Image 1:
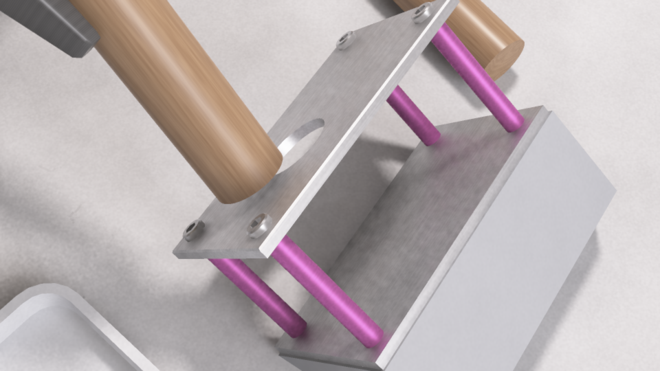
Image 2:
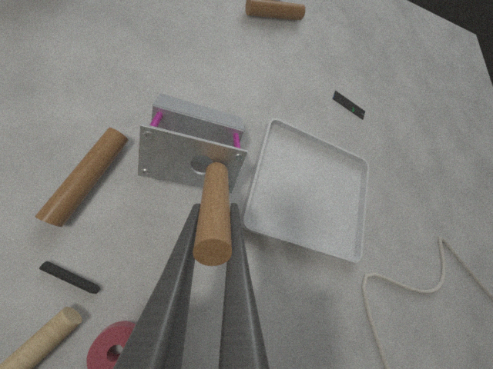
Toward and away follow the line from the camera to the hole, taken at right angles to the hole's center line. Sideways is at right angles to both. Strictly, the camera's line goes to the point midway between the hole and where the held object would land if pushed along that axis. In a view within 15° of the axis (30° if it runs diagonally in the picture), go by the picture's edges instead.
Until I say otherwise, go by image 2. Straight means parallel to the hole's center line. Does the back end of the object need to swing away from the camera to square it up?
Yes
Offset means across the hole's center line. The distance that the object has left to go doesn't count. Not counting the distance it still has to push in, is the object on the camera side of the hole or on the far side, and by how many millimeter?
On the far side, 3.5 mm.
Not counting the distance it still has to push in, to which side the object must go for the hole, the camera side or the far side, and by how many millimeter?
To the camera side, 3.5 mm.
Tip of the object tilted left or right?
Right
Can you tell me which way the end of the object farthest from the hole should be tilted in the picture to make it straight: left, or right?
Right
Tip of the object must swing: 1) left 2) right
1
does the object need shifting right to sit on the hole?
no
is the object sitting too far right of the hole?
yes
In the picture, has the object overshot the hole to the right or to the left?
It has overshot to the right.
